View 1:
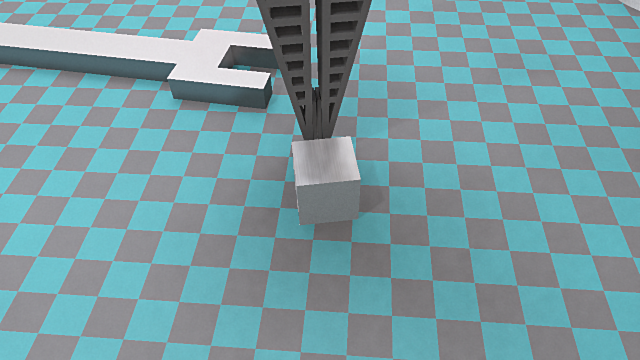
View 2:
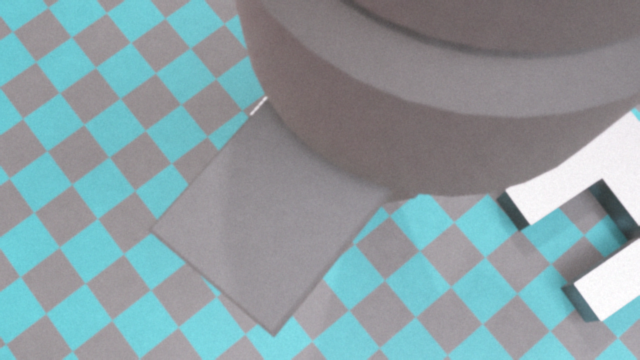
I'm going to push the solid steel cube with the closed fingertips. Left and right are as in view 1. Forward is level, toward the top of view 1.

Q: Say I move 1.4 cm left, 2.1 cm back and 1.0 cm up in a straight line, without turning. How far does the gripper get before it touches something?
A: About 1.7 cm
